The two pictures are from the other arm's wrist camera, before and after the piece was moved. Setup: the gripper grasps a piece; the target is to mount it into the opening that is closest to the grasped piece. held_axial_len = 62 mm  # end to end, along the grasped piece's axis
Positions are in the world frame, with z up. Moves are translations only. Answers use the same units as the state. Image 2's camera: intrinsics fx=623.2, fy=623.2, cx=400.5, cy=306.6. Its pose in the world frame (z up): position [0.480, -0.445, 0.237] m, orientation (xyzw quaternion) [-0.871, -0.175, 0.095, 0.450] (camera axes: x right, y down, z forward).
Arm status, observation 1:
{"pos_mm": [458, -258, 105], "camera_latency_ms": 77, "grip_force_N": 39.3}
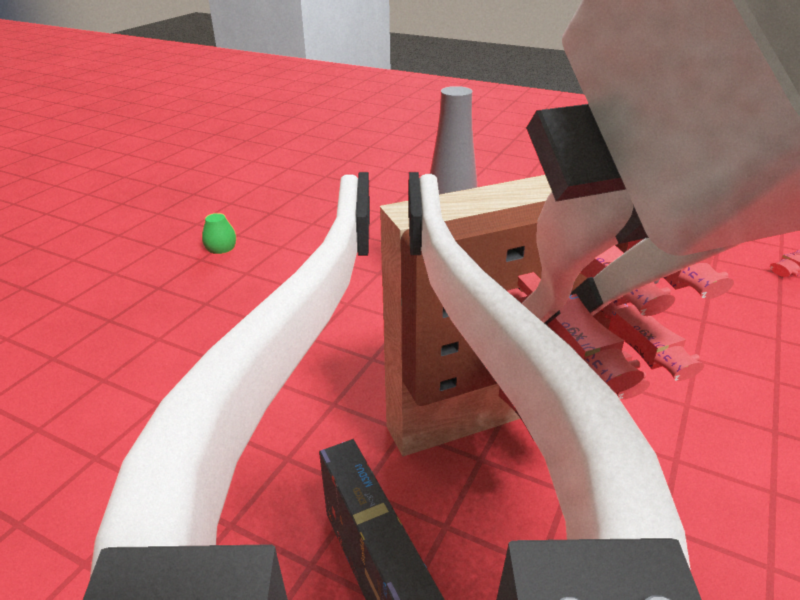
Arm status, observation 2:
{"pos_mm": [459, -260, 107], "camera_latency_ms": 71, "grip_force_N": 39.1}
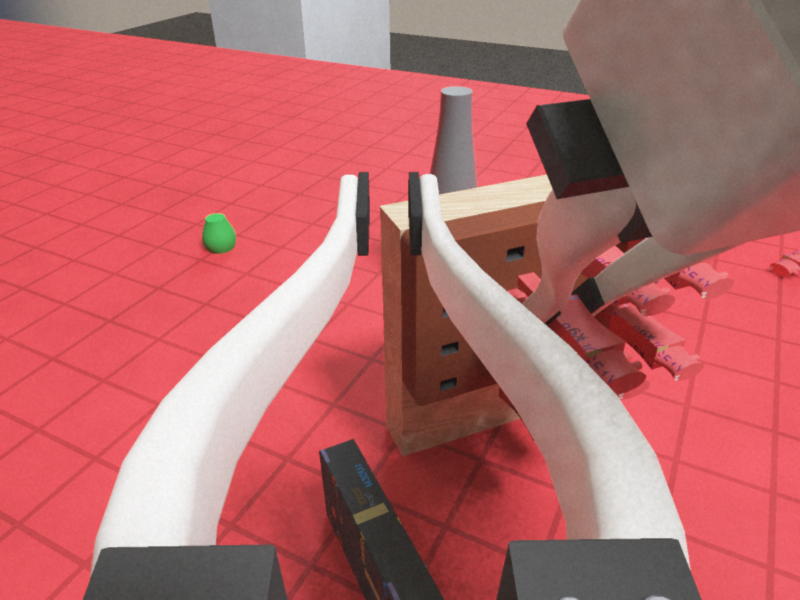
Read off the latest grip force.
39.1 N

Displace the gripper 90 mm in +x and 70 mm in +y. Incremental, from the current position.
[90, 70, 0]

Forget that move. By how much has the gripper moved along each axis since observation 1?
[1, -2, 2]
